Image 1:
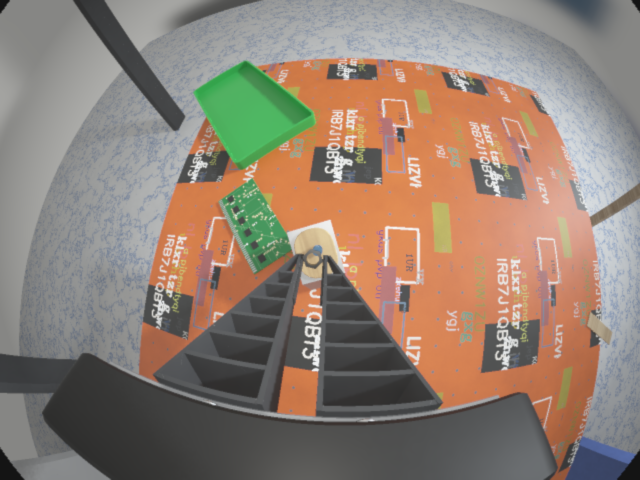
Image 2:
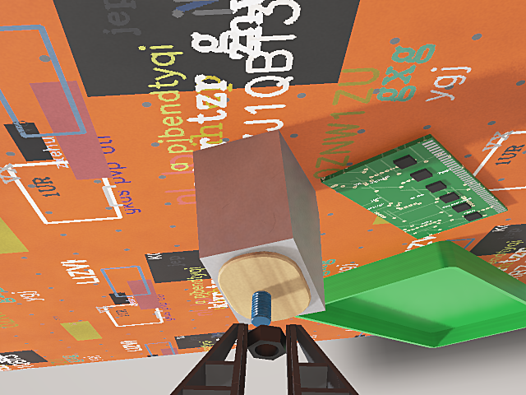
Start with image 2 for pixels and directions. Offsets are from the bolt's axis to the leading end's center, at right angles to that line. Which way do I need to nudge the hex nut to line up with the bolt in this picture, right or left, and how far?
Left, 1.9 mm

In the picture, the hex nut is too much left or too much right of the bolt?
Too much right

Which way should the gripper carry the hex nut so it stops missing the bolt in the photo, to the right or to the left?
It should carry it to the left.

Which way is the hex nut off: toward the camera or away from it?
Toward the camera, 3.3 mm.

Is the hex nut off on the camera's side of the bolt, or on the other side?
the camera's side

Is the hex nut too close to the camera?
Yes.
